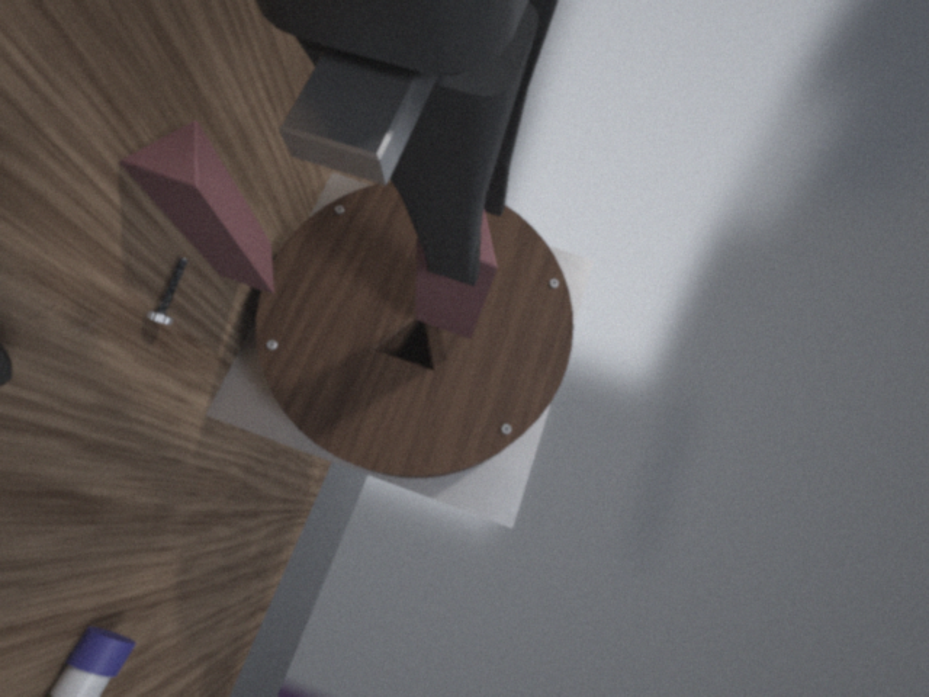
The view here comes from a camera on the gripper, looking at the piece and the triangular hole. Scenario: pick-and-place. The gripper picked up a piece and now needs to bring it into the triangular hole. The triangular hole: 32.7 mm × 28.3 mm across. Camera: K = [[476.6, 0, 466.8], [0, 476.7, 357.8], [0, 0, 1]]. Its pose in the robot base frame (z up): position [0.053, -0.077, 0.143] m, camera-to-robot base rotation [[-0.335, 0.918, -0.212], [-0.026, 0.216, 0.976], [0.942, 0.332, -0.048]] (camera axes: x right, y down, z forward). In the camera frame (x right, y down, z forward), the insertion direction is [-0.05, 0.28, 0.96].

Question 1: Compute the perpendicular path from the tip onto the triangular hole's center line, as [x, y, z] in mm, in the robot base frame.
[17.8, -1.3, -15.2]
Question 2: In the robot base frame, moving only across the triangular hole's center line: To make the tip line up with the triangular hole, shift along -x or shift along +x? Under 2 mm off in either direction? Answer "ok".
+x
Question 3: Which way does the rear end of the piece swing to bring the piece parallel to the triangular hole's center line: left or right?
left
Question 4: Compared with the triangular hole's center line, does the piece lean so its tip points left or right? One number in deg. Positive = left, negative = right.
3
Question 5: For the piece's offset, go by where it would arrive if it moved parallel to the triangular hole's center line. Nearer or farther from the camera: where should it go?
nearer
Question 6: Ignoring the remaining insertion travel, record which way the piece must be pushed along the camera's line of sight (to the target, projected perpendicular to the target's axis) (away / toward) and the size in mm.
Toward, 10 mm
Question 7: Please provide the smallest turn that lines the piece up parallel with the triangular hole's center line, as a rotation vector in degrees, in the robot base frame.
[3, 0, 0]
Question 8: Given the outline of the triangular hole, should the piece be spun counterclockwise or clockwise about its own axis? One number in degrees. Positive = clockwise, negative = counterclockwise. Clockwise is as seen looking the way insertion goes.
0
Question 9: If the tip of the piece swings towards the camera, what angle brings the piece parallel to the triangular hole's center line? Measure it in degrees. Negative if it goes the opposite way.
1
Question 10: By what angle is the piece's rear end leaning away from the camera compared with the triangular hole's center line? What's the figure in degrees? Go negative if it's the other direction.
-1
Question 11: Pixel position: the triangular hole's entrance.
(410, 342)
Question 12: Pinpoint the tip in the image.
(448, 315)
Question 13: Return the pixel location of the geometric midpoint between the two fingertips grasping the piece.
(467, 237)
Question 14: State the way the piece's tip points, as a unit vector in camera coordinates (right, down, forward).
[-0.11, 0.27, 0.96]
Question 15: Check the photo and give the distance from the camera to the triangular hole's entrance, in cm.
25.5 cm
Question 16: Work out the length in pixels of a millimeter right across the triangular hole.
1.9
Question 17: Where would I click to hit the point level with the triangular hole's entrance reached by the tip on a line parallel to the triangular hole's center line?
(448, 322)
